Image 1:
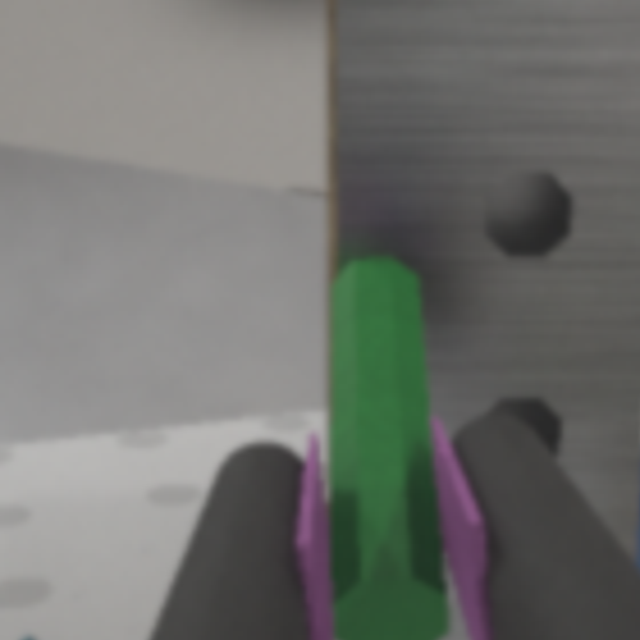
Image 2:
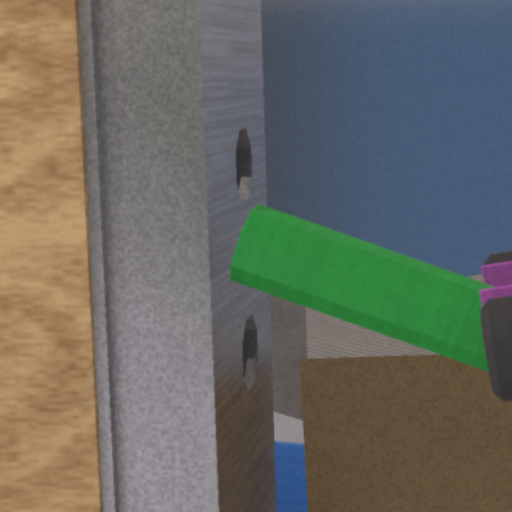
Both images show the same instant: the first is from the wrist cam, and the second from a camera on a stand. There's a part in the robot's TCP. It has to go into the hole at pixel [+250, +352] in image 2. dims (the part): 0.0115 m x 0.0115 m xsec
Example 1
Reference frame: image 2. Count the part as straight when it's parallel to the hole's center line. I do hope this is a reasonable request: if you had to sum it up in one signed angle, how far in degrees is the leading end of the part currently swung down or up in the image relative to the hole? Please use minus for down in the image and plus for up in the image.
+19.5°
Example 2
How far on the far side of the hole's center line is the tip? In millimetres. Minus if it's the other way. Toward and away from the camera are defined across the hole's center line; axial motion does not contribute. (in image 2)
-24.3
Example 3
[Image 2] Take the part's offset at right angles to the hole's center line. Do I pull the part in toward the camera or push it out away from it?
Push it out away from the camera, 24.3 mm.
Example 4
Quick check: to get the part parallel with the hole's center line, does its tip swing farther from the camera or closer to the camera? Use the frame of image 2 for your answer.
farther
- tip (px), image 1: (375, 295)
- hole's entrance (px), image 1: (519, 437)
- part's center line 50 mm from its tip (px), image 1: (388, 567)
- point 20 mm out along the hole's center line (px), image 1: (540, 491)
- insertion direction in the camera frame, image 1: [-0.06, -0.26, 0.96]
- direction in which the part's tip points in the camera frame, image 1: [-0.05, -0.57, 0.82]
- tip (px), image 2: (244, 241)
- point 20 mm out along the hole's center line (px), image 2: (366, 352)
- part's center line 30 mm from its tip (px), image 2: (429, 307)
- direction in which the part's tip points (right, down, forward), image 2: [-0.94, -0.33, 0.05]
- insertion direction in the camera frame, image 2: [-0.99, 0.01, 0.10]
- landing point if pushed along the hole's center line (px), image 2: (217, 241)
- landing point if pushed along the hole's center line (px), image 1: (374, 287)
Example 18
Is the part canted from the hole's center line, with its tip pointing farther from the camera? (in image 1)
no
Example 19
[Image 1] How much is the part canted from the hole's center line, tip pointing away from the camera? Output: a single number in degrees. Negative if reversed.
-19.1
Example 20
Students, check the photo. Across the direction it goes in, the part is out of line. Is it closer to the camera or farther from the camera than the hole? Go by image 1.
Closer
